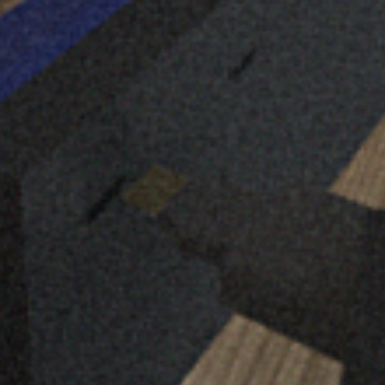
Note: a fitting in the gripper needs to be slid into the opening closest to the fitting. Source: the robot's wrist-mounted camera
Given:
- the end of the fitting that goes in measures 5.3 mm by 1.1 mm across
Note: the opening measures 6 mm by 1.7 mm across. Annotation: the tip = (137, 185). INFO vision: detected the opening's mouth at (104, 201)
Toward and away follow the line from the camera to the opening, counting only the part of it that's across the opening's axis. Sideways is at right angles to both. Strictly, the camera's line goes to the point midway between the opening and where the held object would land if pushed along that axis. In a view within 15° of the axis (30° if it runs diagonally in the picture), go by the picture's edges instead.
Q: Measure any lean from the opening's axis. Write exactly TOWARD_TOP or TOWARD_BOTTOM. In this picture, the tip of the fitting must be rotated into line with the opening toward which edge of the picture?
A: TOWARD_TOP
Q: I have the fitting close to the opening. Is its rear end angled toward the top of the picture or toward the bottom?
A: Top
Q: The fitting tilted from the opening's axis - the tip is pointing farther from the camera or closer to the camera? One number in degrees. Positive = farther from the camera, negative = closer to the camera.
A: 2
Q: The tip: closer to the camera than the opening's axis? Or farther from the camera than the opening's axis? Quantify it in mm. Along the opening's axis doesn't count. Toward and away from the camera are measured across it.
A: Farther, 2.8 mm
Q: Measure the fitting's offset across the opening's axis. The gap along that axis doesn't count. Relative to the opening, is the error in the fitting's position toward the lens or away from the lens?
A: Away from the lens
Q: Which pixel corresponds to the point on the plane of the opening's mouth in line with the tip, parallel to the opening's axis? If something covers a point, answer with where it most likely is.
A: (130, 181)
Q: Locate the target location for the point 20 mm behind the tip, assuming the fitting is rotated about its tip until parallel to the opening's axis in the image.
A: (304, 266)
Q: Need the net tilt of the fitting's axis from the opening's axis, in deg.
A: 3°
